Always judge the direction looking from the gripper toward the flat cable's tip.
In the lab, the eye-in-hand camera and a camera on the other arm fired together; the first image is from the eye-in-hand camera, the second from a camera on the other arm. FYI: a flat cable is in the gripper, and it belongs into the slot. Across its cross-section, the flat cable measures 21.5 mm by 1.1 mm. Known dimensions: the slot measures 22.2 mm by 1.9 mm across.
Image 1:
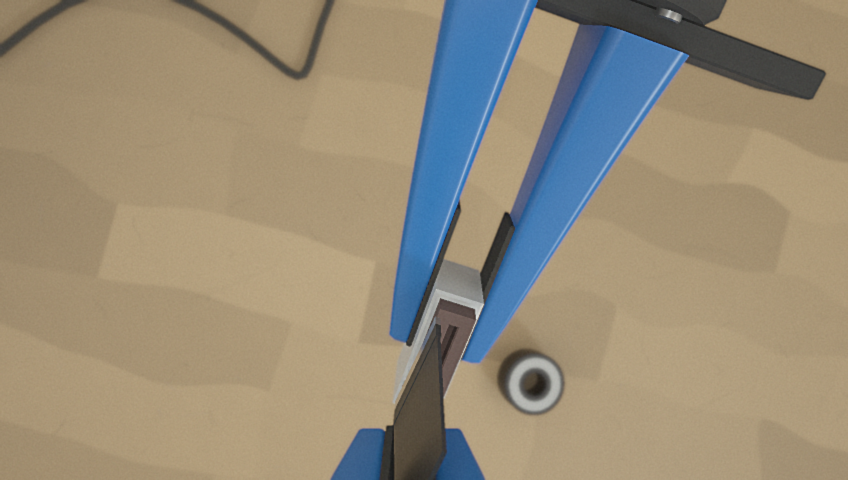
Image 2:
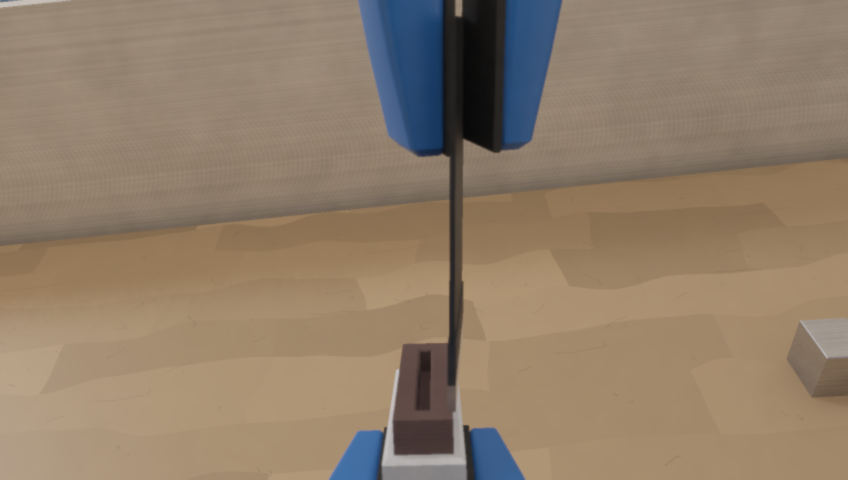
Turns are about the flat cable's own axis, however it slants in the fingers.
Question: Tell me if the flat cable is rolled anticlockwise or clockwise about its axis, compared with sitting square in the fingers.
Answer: Clockwise
